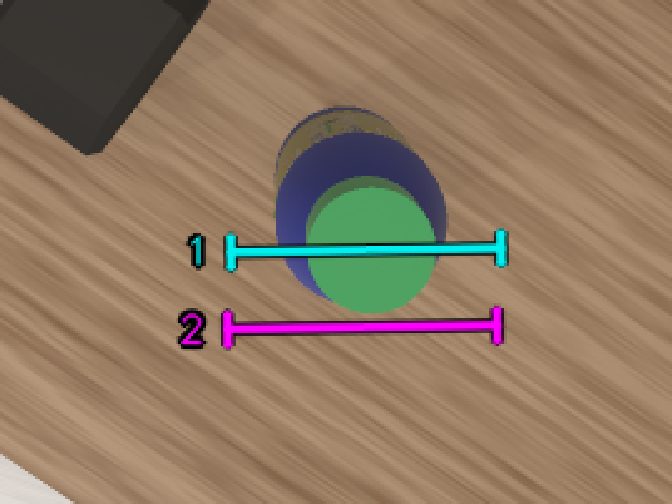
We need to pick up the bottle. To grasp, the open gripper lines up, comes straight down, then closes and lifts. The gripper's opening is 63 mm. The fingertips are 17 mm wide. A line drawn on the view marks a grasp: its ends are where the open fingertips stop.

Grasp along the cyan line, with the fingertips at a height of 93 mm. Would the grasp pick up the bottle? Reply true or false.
true
